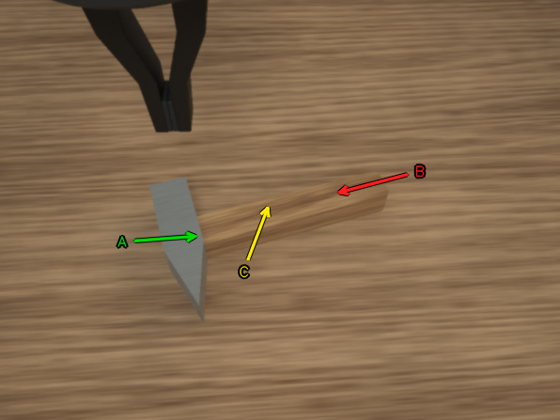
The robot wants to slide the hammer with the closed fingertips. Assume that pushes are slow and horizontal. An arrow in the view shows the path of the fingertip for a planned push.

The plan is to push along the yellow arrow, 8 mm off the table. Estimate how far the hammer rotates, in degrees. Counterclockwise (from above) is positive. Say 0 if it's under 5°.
28
